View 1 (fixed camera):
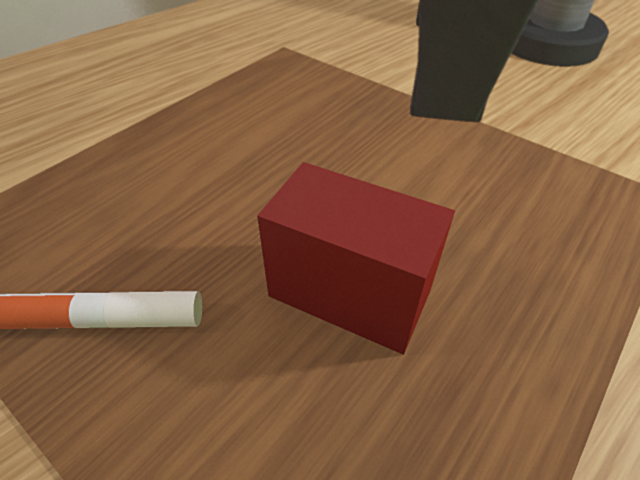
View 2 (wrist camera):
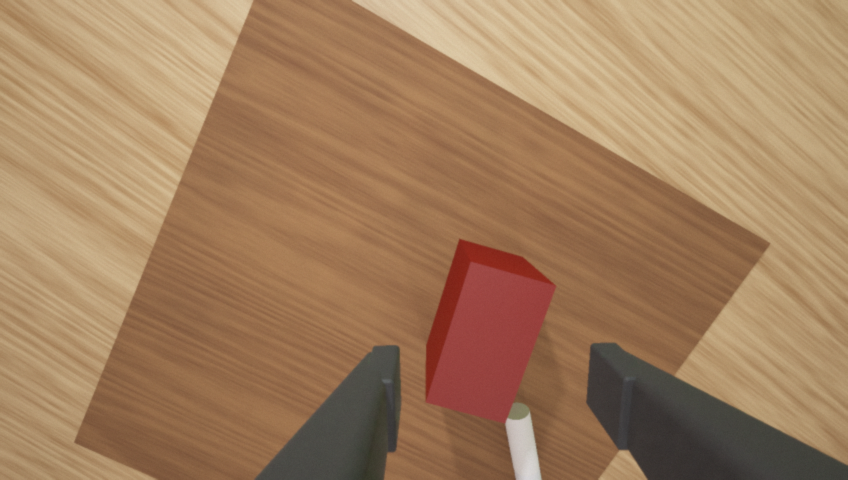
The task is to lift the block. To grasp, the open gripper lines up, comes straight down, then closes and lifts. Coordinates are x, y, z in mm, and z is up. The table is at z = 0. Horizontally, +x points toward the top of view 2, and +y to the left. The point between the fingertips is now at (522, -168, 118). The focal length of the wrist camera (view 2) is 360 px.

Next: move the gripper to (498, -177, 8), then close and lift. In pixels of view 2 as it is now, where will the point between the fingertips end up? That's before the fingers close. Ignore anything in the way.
(473, 308)

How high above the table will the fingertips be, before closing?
8 mm

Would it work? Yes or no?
Yes

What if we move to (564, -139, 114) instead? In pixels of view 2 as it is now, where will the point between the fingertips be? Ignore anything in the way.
(389, 223)

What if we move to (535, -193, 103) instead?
(568, 308)
